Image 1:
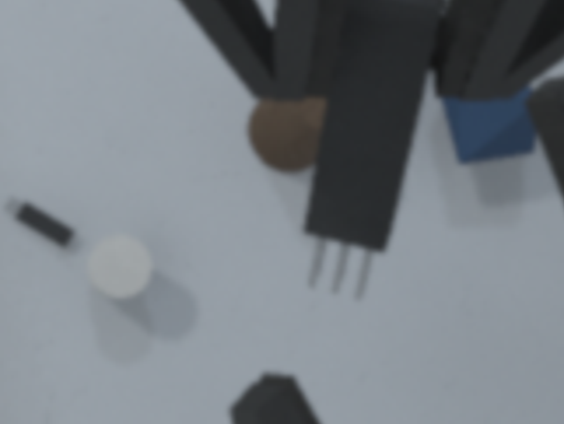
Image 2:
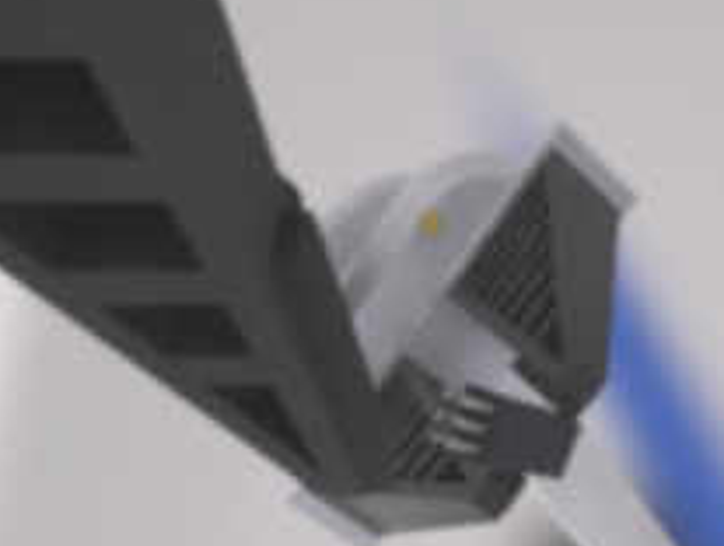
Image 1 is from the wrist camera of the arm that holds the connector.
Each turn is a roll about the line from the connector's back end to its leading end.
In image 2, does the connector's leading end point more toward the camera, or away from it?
Toward
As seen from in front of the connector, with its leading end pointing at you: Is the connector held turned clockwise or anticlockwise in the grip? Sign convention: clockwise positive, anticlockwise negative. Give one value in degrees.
-16
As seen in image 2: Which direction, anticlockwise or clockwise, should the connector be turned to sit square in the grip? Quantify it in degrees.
Clockwise, 16°
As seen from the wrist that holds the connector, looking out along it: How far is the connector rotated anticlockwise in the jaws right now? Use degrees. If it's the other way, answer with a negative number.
-16
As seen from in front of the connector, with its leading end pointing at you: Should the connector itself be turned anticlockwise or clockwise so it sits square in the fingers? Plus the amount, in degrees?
Clockwise, 16°
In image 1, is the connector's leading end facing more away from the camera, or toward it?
Away
